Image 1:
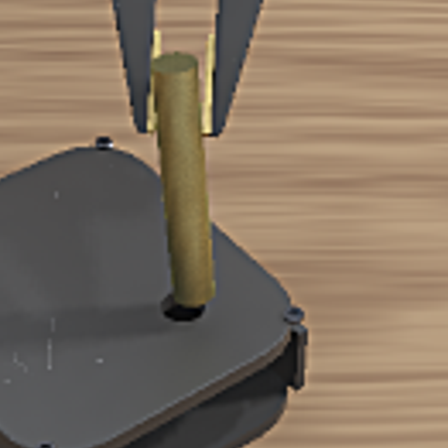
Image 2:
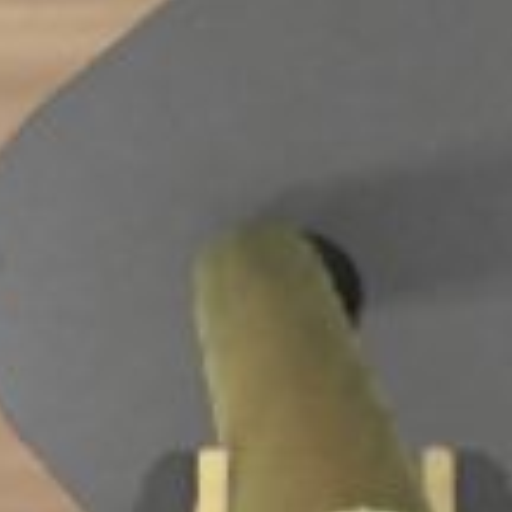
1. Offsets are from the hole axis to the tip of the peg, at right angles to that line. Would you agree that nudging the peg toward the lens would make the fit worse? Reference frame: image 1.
Yes

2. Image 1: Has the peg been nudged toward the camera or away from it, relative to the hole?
Toward it

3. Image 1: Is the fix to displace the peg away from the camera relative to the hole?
Yes

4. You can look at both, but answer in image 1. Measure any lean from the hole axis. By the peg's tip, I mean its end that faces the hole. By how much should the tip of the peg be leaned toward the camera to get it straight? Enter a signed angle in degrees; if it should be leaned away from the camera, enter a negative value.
-7°

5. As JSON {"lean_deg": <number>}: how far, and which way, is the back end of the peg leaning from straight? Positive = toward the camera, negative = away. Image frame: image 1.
{"lean_deg": -7}

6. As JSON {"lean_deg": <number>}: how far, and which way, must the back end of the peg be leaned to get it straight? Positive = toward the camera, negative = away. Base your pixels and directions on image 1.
{"lean_deg": 7}

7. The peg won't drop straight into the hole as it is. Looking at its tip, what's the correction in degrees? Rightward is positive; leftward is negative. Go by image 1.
-3°

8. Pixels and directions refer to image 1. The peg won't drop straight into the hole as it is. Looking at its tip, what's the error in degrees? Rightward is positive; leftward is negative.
+3°

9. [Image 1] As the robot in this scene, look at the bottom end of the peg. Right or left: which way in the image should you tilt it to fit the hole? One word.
left

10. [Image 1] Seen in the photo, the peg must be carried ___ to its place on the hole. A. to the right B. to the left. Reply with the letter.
B

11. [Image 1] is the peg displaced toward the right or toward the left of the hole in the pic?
toward the right
